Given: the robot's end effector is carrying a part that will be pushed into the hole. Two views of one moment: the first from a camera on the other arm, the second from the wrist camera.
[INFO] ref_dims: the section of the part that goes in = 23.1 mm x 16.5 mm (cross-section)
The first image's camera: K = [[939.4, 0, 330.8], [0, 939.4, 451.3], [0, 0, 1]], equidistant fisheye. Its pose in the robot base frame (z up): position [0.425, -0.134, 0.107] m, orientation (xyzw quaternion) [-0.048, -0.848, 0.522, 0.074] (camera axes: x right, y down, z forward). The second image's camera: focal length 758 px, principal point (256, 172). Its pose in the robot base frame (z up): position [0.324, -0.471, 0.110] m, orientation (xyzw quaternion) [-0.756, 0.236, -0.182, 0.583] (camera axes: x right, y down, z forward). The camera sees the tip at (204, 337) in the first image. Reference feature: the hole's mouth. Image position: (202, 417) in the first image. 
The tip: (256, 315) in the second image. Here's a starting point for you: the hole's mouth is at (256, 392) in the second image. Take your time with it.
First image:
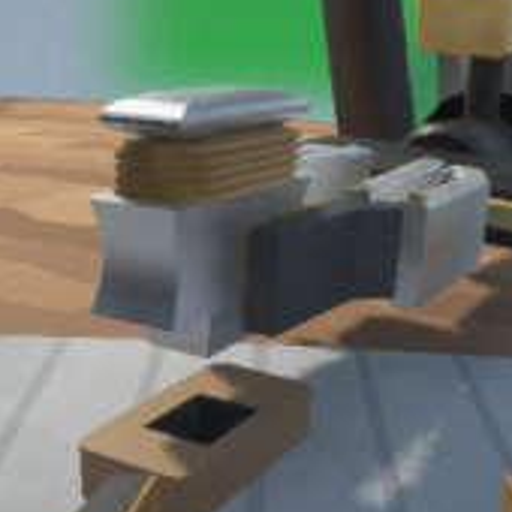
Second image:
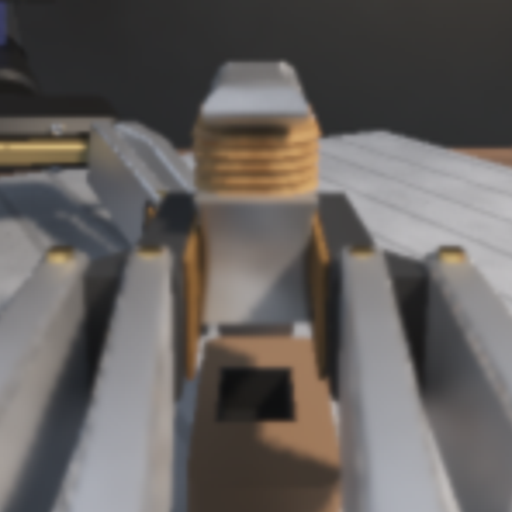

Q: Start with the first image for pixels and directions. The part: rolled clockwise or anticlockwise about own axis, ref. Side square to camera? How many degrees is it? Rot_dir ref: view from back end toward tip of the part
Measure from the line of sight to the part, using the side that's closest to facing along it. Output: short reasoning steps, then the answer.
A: Across its tip, its midline runs from (176, 331) to (233, 344)
Square to the camera, that would run from (170, 337) to (238, 338)
So it's rolled about 32° clockwise
So: clockwise, 32°
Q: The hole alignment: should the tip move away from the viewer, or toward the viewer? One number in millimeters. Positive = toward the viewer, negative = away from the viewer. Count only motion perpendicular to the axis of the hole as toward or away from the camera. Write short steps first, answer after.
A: The first image: tip at (204, 337), hole at (202, 417)
The second image: tip at (256, 315), hole at (256, 392)
Let g be the gap along the axis, d the offset away from the first image's camera, and s the offset to the right in the first image
s ≈ 0.0 mm
In the first image it looks 18.4 mm out along the axis: 0.91 g + 0.42 d = 18.4
In the second image it looks 17.4 mm out along the axis: 0.86 g - 0.44 d - 0.27 s = 17.4
Solving: g = 20.2 mm, d = 0.0 mm
So: 0.0
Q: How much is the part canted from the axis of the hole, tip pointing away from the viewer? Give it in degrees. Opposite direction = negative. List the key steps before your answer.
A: If it were straight, the part would be seen about 70° from end-on
It's seen about 70° from end-on
Its back end leans 70 - 70 = 0°
So: 0
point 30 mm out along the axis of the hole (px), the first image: (205, 297)
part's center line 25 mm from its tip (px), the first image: (207, 232)
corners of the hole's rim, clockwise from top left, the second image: (223, 368), (288, 368), (293, 420), (218, 420)
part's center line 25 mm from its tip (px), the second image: (256, 212)
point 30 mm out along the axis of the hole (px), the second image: (256, 275)
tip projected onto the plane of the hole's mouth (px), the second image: (256, 392)
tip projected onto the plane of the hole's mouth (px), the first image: (202, 417)
